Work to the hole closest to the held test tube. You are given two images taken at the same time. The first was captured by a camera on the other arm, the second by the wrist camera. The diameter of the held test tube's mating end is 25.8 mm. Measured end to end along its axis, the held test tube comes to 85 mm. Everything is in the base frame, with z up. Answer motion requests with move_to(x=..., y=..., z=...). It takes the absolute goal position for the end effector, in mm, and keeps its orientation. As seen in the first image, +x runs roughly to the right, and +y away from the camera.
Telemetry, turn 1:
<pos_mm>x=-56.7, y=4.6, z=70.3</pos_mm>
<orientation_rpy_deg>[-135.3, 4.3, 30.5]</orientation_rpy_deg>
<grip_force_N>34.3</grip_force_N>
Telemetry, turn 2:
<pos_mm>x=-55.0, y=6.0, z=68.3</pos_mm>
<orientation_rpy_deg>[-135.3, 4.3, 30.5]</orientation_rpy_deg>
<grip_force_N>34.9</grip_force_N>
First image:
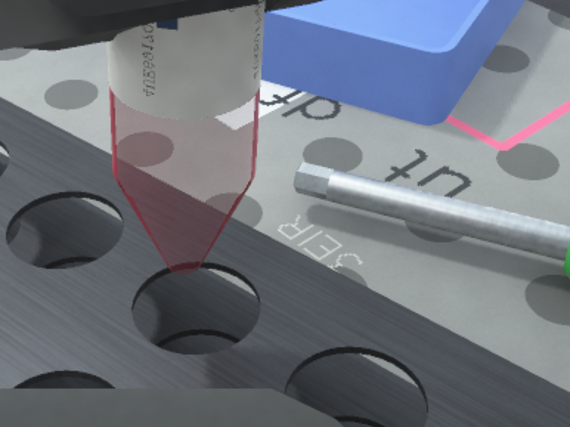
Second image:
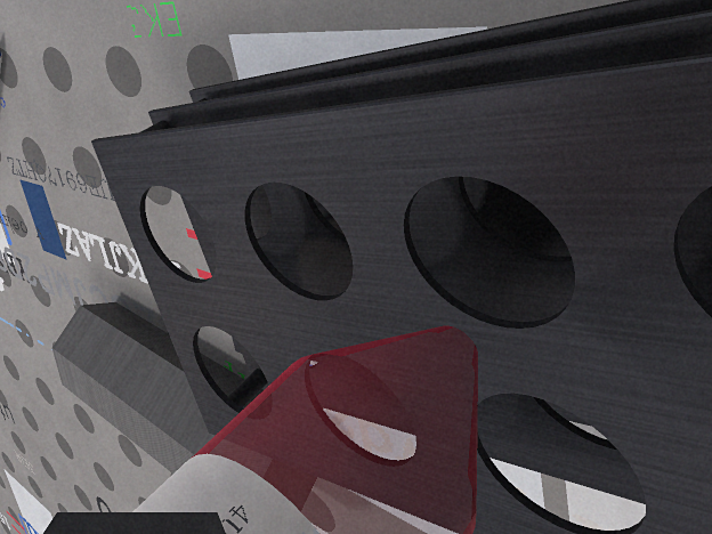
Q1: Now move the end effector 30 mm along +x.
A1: move_to(x=-25.0, y=6.0, z=68.3)
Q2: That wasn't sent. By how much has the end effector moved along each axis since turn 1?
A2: x=1.7, y=1.4, z=-2.0
